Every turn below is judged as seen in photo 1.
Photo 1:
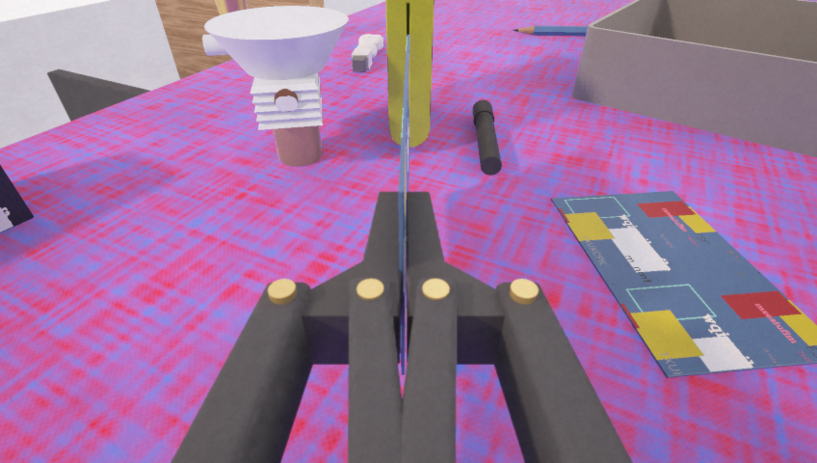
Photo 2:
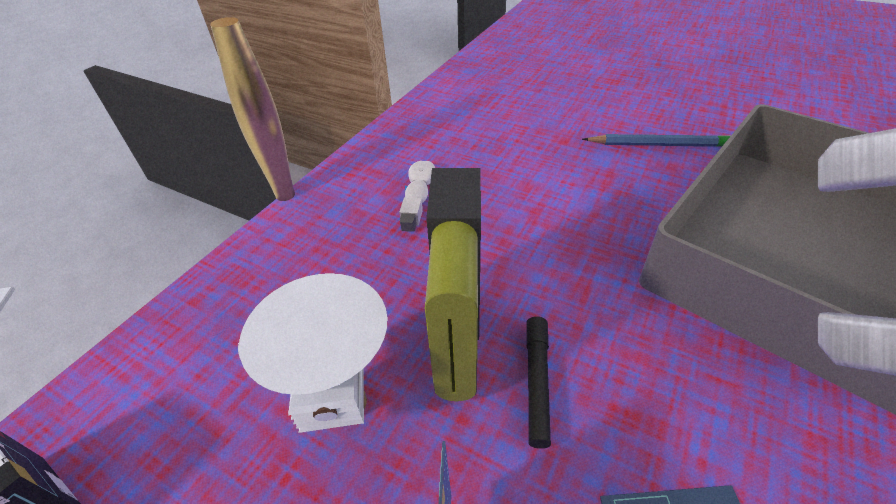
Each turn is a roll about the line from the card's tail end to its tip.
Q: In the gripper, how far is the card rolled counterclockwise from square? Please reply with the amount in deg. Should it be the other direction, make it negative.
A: 0
